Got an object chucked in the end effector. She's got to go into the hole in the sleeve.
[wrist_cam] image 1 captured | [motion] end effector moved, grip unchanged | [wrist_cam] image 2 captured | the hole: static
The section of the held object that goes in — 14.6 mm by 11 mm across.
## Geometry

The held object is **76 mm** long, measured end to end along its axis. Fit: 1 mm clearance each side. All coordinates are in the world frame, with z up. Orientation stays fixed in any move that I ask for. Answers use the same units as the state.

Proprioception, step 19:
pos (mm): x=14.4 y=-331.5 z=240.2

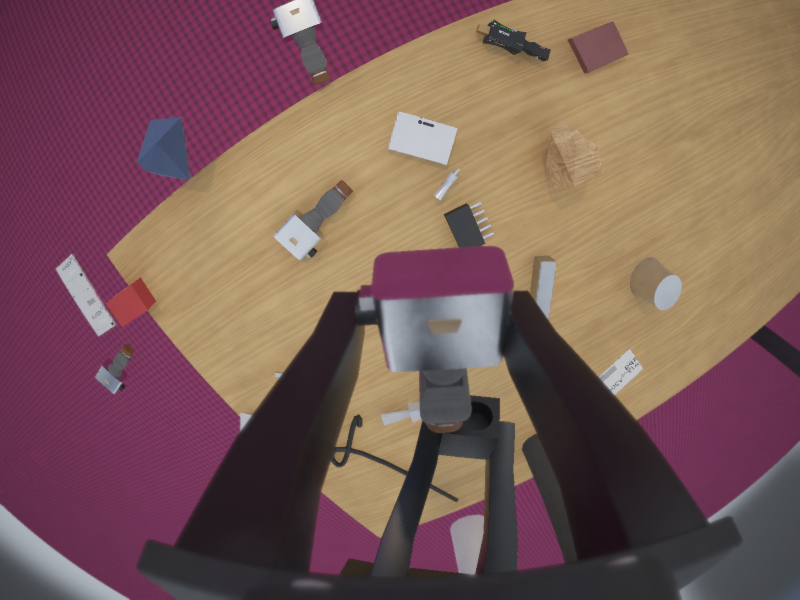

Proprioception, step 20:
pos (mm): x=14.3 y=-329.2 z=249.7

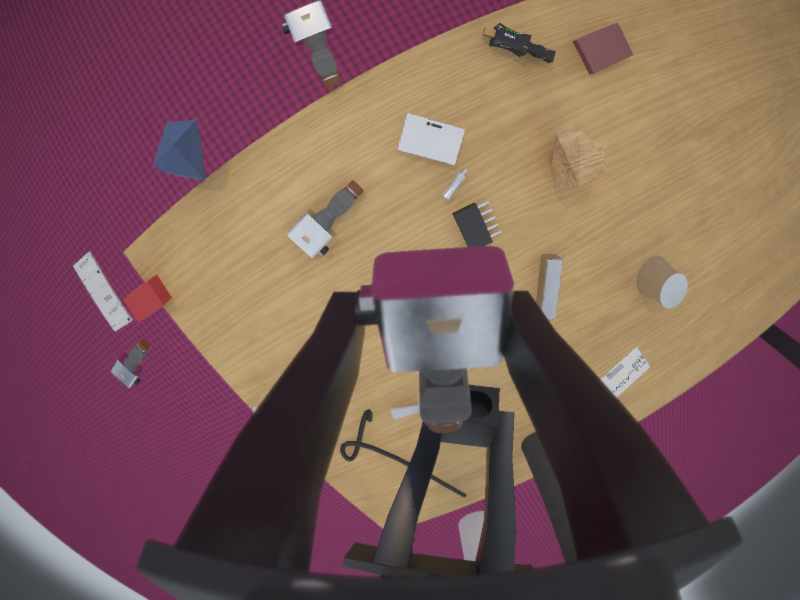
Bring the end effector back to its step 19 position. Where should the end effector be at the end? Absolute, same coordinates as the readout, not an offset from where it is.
x=14.4 y=-331.5 z=240.2

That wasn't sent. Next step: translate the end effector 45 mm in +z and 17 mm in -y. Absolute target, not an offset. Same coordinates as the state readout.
x=14.3 y=-346.2 z=294.7
